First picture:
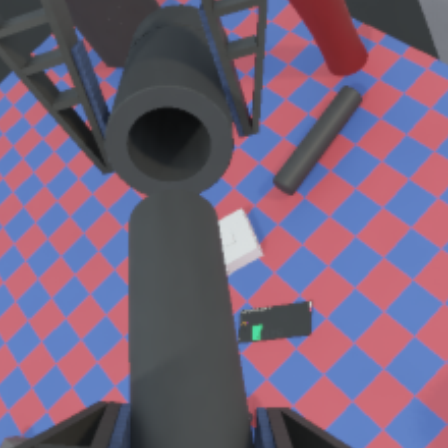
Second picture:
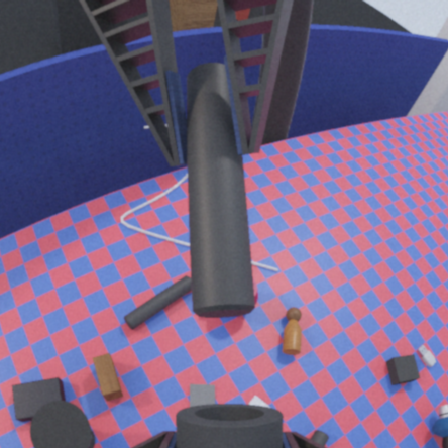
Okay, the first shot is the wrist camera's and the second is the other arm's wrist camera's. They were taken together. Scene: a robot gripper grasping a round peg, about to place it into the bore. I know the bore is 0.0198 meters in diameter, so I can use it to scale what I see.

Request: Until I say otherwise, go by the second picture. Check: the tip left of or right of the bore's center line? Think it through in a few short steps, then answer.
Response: Tip at x=224, y=314, bore at x=229, y=412
Gap along the axis ≈ 28.3 mm
Pushed straight in, it lands at x=223, y=410
Its miss has a component of 5.6 px left
Scale that way ≈ 3.48 px/mm
Offset = 5.6 / 3.48 = 1.6 mm
Final answer: left
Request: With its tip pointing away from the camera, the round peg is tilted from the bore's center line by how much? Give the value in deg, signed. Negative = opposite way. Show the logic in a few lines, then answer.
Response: Tip at x=224, y=314
50 mm back along its center line: x=215, y=162
If it were straight, that would be at x=226, y=155
The difference has a component of 5.9 px away from the camera
At about 1.36 px/mm, that's 5.9 / 1.36 = 4.3 mm
Its tail end leans asin(4.3 / 50) = 5° that way, so its tip points towards the camera
Final answer: -5
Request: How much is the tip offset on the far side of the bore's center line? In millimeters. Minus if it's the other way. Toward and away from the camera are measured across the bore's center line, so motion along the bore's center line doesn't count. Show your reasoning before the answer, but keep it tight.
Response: The second picture: tip at x=224, y=314, bore at x=229, y=412
The first picture: tip at x=173, y=222, bore at x=168, y=145
Let g be the gap along the axis, d the offset away from the second picture's camera, and s the offset to the right in the second picture
s ≈ -1.6 mm
In the second picture it looks 28.3 mm out along the axis: 0.98 g + 0.21 d = 28.3
In the first picture it looks 15.3 mm out along the axis: 0.48 g + 0.79 d + 0.38 s = 15.3
Solving: g = 28.2 mm, d = 3.0 mm
Final answer: 3.0
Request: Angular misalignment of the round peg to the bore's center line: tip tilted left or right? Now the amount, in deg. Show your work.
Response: Tip at x=224, y=314
50 mm back along its center line: x=215, y=162
If it were straight, that would be at x=226, y=155
The difference has a component of 11.2 px left
At about 3.11 px/mm, that's 11.2 / 3.11 = 3.6 mm
Its tail end leans asin(3.6 / 50) = 4° that way, so its tip points right
Final answer: right, 4°
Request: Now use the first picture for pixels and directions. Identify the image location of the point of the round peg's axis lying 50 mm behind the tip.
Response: x=189, y=419
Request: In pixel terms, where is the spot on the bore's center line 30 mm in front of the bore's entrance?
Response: x=160, y=216
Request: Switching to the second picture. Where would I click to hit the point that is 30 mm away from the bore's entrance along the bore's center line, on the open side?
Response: x=229, y=307
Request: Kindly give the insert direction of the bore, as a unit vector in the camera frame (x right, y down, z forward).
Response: [0.00, 1.00, -0.08]
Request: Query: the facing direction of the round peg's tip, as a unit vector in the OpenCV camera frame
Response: [0.07, 0.98, -0.16]
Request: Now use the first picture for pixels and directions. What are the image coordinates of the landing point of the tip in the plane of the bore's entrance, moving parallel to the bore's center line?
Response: x=179, y=154
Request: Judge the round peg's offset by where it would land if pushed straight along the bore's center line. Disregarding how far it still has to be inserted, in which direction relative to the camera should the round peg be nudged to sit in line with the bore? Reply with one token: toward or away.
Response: toward
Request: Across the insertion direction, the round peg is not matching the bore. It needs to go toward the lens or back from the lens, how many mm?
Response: Toward the lens, 2.1 mm.
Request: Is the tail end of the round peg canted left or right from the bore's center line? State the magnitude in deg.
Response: right, 6°
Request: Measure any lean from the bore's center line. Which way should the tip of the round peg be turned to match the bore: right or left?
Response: Right
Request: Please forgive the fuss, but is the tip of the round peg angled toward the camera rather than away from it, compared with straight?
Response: Yes
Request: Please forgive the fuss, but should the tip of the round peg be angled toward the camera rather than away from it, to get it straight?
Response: No
